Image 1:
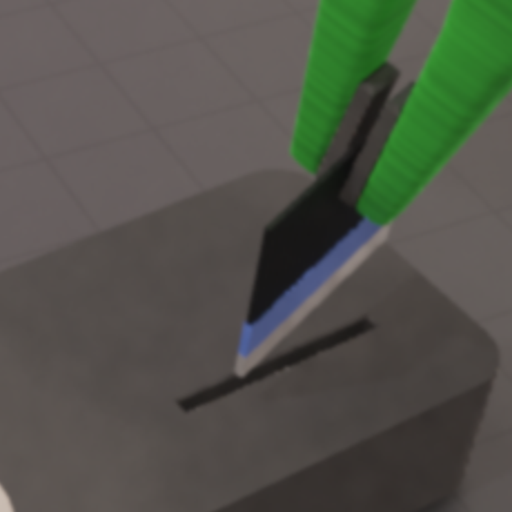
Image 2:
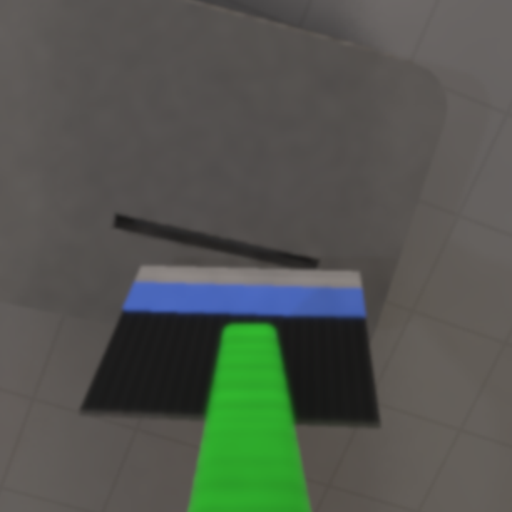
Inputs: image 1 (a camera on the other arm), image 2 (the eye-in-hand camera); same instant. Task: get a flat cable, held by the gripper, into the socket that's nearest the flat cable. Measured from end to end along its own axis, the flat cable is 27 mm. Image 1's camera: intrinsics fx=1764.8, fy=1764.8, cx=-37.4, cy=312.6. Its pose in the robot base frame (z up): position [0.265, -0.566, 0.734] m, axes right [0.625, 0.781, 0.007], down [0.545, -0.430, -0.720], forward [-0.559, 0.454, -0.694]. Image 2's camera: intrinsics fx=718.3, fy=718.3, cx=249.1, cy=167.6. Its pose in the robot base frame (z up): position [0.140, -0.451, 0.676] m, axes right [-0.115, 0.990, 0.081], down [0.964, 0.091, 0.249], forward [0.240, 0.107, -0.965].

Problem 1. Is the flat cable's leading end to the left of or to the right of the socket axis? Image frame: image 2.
Right

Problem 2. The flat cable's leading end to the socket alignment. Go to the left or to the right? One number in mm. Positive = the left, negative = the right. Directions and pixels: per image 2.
3.4

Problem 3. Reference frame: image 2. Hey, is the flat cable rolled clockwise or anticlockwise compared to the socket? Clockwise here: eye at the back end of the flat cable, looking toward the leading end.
Anticlockwise

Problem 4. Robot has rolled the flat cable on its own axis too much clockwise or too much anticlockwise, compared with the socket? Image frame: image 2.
anticlockwise

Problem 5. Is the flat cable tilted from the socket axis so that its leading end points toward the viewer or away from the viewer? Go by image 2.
Toward

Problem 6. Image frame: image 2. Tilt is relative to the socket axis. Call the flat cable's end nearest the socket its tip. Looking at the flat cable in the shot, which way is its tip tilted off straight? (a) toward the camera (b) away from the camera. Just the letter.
a

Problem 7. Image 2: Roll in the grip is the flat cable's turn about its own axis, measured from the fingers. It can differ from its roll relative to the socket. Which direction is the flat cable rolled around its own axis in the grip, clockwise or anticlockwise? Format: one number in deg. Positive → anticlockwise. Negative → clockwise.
1

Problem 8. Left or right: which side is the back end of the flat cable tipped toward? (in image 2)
Left

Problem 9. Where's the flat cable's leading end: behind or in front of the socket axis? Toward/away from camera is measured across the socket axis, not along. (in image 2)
Behind

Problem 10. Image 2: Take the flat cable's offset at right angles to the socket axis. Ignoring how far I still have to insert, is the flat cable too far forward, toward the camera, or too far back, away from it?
It's too far back.
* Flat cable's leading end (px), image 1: x=312, y=303
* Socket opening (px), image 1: x=279, y=362
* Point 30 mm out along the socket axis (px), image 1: x=316, y=166
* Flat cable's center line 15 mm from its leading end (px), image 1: x=332, y=224
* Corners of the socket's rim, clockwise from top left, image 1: x=176, y=400, x=366, y=315, x=377, y=325, x=186, y=411
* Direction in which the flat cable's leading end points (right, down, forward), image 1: [0.02, 0.58, 0.82]
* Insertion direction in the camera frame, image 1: [-0.01, 0.72, 0.69]
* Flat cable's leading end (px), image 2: x=249, y=272
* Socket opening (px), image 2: x=218, y=245
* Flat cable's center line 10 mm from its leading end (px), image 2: x=242, y=316
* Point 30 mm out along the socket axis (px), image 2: x=230, y=355
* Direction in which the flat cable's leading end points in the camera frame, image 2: [0.07, -0.36, 0.93]
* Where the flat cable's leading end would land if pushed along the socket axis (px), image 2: x=244, y=250
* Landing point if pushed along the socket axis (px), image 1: x=303, y=350
